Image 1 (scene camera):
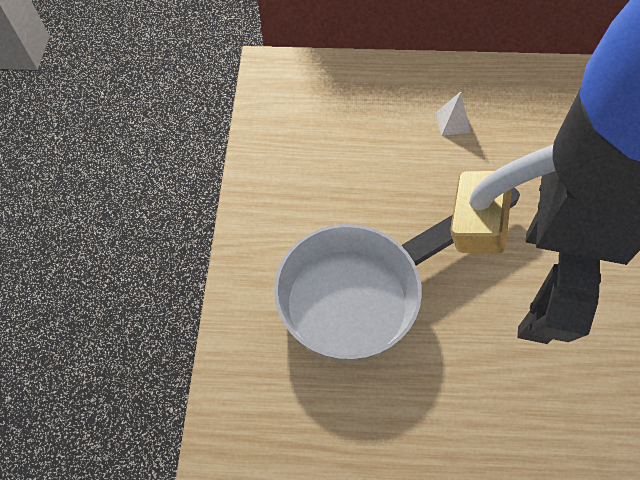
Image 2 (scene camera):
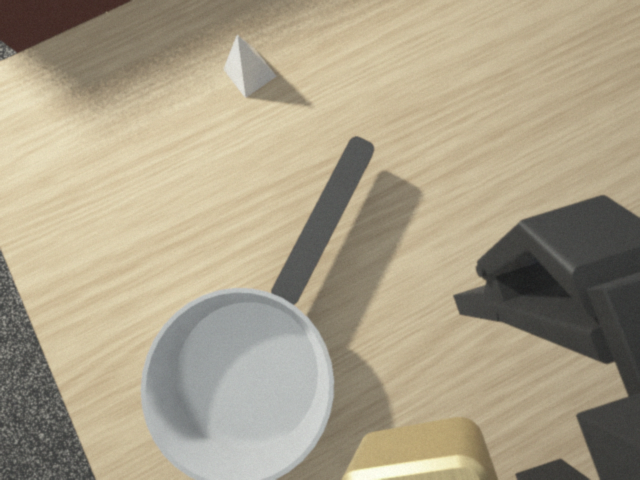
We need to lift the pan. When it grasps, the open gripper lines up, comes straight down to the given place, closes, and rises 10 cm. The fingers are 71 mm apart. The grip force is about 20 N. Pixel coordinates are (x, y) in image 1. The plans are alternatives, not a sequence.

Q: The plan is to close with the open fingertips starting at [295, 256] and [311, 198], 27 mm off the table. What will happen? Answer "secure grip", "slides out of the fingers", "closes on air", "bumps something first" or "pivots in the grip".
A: bumps something first

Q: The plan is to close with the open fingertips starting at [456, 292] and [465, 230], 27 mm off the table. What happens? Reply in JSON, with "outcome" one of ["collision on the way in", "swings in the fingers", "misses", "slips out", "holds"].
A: {"outcome": "collision on the way in"}
